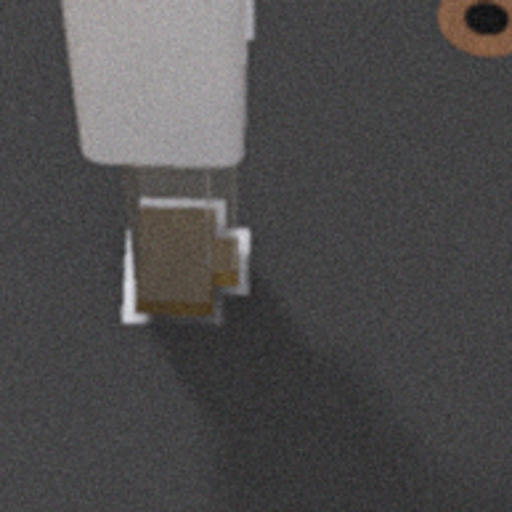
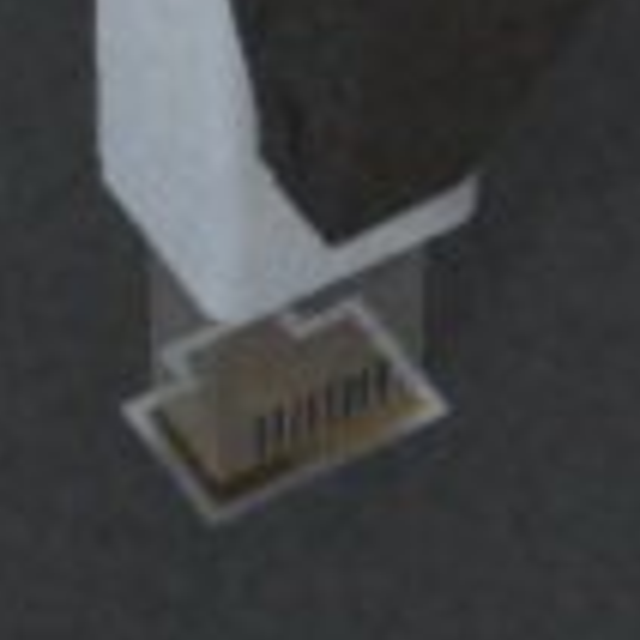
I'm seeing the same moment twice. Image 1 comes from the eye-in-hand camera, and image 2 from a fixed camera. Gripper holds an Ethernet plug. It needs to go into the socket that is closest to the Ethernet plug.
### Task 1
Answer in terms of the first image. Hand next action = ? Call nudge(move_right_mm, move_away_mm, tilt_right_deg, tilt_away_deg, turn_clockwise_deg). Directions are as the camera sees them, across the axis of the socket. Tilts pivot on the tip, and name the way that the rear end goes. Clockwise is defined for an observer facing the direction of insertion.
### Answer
nudge(0.0, 0.0, 0, 0, 0)
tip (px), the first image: [174, 250]
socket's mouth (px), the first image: [175, 260]
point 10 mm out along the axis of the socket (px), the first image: [169, 165]
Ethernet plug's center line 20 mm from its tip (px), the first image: [162, 36]
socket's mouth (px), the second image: [285, 409]
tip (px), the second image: [286, 393]
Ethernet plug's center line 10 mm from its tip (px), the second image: [287, 262]
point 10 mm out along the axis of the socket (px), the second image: [285, 280]
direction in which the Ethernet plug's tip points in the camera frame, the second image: [-0.07, 0.72, 0.69]
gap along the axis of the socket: 1.2 mm
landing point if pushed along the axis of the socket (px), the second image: [286, 409]
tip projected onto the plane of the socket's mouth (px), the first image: [175, 261]
